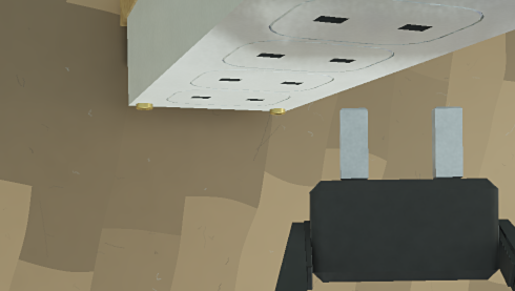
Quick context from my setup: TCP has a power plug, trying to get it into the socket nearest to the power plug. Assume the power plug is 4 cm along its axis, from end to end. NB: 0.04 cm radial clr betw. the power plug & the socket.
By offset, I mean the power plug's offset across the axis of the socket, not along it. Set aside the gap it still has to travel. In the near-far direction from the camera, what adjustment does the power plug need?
Move it nearer the camera.
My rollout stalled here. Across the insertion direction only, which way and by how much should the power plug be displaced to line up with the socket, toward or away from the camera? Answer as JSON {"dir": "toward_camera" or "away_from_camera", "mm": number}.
{"dir": "toward_camera", "mm": 3.4}
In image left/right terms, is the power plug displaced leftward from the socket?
No
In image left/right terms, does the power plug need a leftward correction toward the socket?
Yes
